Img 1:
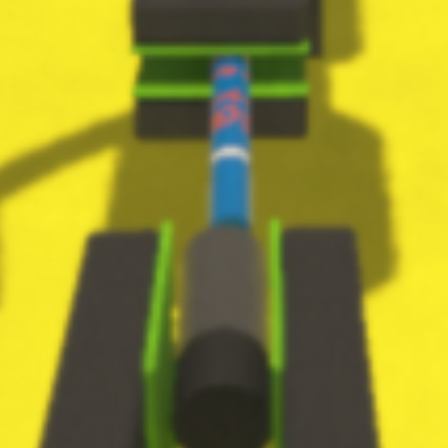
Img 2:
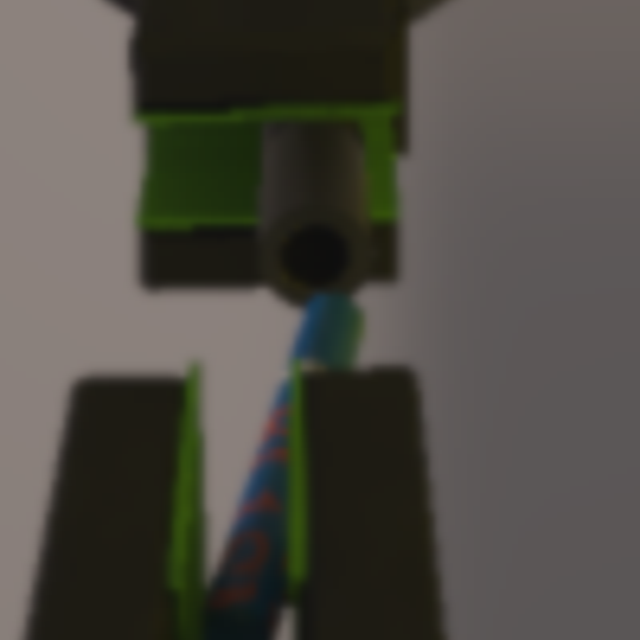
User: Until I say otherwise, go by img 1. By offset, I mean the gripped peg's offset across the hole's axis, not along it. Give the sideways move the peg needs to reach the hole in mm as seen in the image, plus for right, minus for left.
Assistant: -1 mm

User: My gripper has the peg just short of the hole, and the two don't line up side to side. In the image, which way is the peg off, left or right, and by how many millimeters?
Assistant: Right, 1 mm

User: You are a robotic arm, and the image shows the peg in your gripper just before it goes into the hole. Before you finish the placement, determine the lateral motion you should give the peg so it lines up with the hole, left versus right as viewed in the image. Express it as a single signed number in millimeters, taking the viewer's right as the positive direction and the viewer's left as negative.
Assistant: -1 mm

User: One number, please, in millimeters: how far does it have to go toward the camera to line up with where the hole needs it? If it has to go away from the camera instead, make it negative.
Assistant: +1 mm

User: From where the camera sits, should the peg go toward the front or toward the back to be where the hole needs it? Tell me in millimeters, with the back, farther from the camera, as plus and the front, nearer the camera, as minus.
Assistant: -1 mm

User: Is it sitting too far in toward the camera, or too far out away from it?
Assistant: Too far out away from it

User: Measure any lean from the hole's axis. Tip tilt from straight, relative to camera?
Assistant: 10° away from the camera.

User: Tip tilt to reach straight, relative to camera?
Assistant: 10° toward the camera.
